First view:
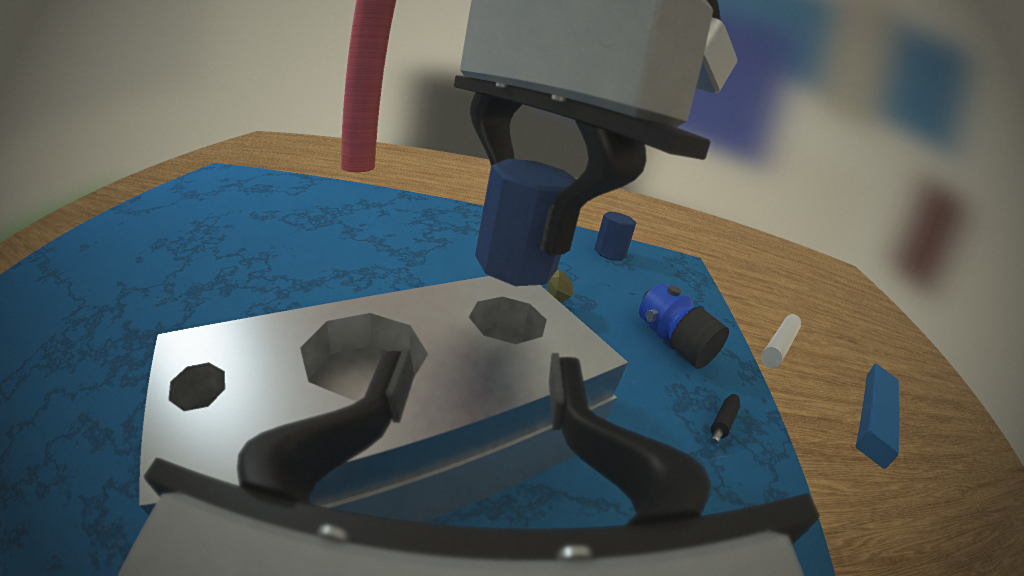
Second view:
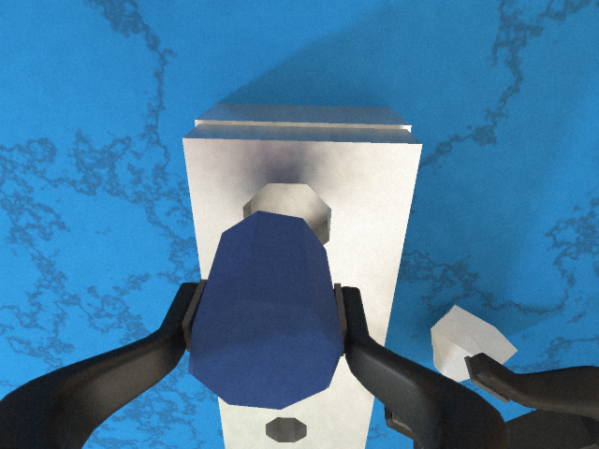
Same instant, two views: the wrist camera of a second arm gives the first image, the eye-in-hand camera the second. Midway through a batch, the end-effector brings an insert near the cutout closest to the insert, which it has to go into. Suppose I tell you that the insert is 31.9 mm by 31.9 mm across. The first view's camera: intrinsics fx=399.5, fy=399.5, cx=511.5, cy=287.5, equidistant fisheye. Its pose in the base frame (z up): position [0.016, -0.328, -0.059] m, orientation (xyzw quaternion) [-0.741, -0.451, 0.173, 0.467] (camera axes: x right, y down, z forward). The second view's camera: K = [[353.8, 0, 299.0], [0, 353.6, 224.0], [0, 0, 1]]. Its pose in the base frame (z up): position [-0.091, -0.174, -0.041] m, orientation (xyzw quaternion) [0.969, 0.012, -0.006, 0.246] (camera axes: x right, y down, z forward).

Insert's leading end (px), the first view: (515, 265)
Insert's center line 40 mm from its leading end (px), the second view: (265, 360)
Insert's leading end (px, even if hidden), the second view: (271, 257)
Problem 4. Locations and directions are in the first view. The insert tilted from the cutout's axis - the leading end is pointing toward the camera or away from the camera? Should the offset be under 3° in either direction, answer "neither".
neither
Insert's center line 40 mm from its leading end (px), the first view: (537, 174)
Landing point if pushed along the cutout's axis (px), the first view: (506, 313)
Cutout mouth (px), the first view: (508, 318)
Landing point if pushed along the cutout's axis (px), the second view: (277, 220)
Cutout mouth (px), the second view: (287, 224)
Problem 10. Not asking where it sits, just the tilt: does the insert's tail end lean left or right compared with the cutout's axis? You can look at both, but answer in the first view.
Right
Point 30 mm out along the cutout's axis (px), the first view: (520, 257)
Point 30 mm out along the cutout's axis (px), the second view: (282, 271)
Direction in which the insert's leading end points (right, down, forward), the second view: [-0.04, -0.48, 0.88]
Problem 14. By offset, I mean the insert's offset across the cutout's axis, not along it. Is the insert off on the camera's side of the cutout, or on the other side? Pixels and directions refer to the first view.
the other side
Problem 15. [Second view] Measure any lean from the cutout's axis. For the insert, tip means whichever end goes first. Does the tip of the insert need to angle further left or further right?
Further right
